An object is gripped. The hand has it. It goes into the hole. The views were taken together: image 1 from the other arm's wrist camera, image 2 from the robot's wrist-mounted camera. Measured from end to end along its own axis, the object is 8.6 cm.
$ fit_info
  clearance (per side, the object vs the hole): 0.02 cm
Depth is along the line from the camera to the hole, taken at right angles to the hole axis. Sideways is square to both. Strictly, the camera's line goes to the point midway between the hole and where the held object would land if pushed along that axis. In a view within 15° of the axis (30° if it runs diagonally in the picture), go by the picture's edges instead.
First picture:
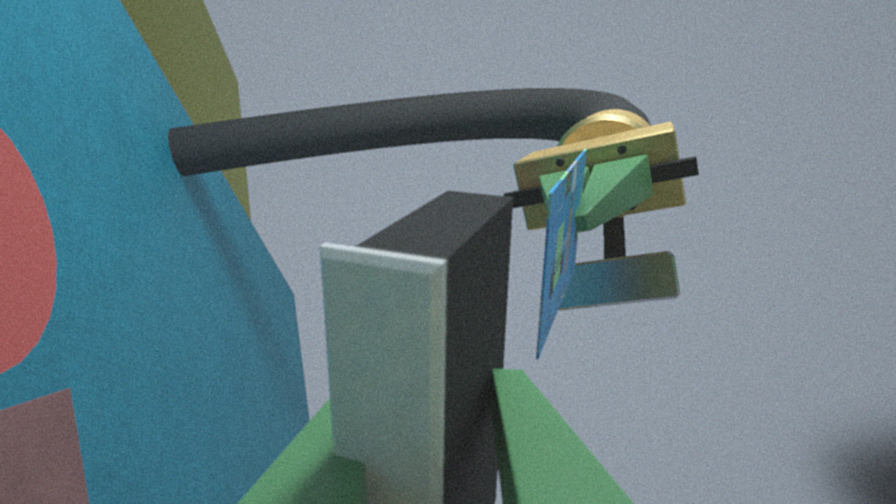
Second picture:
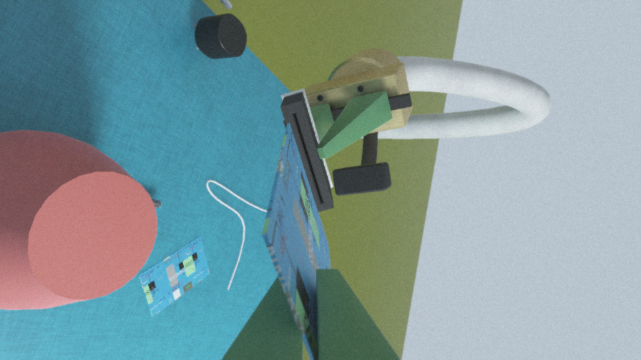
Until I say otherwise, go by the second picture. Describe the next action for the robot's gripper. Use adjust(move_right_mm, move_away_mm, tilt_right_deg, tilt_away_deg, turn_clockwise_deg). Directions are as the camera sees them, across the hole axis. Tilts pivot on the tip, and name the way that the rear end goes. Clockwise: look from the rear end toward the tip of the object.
adjust(0.0, 8.1, 0, 0, 0)

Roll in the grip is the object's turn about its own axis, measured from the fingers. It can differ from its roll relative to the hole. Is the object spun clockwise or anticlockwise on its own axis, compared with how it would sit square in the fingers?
anticlockwise

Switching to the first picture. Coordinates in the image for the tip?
(543, 281)

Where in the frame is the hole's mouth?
(473, 358)

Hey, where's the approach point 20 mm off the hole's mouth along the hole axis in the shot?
(501, 315)

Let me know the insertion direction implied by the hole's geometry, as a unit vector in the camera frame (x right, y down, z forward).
[-0.34, 0.30, -0.89]

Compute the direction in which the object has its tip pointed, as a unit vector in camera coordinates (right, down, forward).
[-0.34, 0.31, -0.89]

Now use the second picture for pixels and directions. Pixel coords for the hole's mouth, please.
(308, 159)

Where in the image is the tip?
(308, 186)

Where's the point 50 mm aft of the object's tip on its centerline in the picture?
(309, 253)

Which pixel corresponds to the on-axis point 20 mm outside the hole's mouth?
(308, 171)

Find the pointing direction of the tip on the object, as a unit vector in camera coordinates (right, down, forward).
[-0.04, -0.34, 0.94]

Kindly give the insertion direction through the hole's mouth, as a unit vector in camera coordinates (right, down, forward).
[-0.04, -0.34, 0.94]

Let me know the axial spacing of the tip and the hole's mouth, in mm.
62.0 mm

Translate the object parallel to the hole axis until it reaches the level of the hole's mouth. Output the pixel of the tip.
(308, 145)

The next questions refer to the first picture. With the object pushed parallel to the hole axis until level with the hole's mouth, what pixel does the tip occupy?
(483, 395)

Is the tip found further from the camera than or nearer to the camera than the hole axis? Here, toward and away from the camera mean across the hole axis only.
further

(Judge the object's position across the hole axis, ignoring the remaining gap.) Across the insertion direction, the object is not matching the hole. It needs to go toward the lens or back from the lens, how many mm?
Toward the lens, 6.3 mm.
